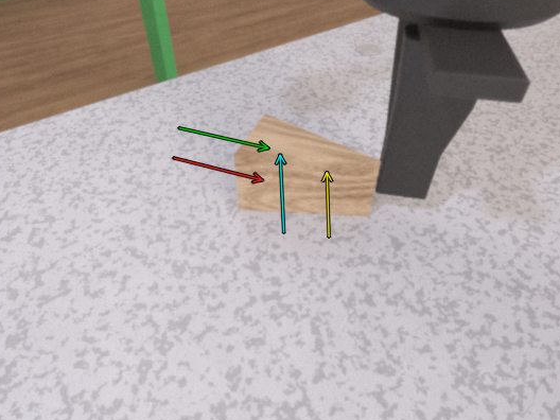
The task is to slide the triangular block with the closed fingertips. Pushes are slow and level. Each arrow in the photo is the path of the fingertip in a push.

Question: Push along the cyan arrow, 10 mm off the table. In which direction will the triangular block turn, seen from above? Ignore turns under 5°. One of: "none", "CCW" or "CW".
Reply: CW
